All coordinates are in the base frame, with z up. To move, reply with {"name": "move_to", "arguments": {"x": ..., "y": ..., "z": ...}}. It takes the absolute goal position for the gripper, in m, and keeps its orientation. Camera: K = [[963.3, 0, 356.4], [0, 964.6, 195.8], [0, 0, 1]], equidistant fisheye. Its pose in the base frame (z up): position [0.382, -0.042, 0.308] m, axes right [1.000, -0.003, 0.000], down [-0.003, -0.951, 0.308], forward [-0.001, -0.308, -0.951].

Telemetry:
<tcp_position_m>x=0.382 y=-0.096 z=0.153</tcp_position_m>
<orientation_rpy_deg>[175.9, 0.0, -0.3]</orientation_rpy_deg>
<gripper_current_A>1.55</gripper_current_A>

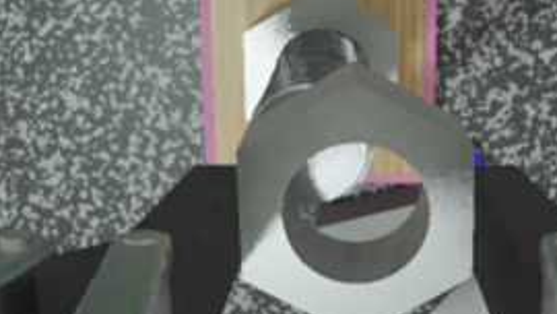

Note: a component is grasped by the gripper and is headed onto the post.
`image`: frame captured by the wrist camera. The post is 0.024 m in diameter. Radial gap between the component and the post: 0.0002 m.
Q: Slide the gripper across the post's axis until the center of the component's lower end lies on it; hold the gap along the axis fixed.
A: {"name": "move_to", "arguments": {"x": 0.373, "y": -0.090, "z": 0.153}}

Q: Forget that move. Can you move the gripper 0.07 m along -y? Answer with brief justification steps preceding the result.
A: Now at x=0.382 y=-0.096 z=0.153
Move by x=0.000 y=-0.070 z=0.000
x: 0.382 + 0.000 = 0.382
y: -0.096 - 0.070 = -0.166
z: 0.153 + 0.000 = 0.153
Answer: {"name": "move_to", "arguments": {"x": 0.382, "y": -0.166, "z": 0.153}}
